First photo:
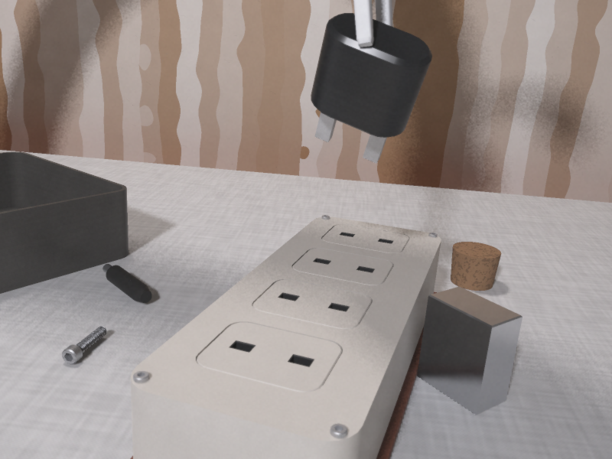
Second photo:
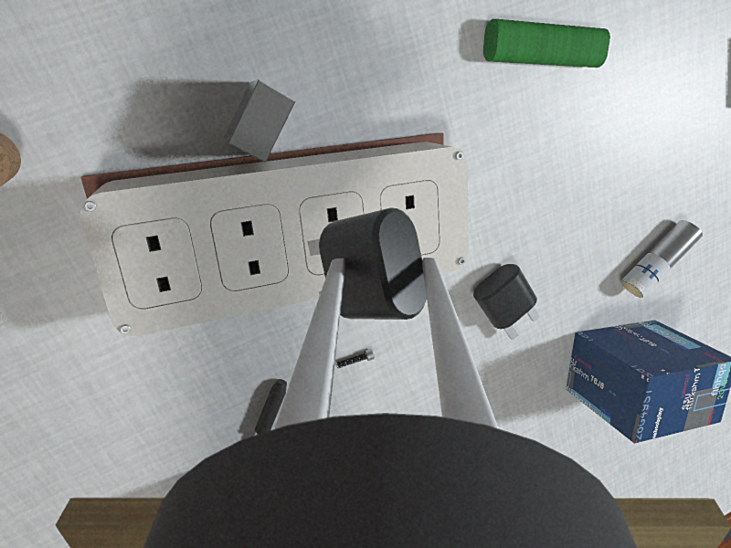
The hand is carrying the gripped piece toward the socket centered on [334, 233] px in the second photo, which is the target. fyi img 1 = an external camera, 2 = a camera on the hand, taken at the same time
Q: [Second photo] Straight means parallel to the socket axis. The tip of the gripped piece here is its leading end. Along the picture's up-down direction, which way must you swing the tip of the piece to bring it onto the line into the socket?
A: Upward

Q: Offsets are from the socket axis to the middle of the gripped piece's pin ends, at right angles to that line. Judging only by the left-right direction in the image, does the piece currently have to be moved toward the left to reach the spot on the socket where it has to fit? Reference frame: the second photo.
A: No

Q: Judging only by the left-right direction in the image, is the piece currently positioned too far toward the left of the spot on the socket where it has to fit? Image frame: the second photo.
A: Yes

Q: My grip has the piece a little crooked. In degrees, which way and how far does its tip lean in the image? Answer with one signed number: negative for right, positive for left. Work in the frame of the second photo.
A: 24°
